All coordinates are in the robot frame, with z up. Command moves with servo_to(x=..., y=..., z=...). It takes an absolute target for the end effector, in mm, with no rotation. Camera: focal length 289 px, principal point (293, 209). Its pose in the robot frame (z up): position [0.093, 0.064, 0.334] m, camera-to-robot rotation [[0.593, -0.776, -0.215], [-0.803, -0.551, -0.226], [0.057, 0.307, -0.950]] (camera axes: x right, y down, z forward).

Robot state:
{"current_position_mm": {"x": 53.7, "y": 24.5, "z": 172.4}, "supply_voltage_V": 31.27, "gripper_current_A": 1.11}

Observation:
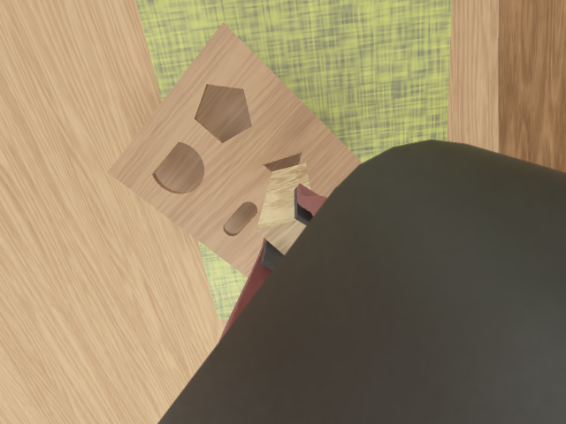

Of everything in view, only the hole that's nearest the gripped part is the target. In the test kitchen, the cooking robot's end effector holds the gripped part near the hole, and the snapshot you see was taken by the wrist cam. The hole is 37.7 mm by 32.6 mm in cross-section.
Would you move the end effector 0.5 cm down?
servo_to(x=53.7, y=24.5, z=167.4)
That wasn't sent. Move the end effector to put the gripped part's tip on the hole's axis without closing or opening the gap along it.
servo_to(x=52.9, y=28.8, z=172.4)
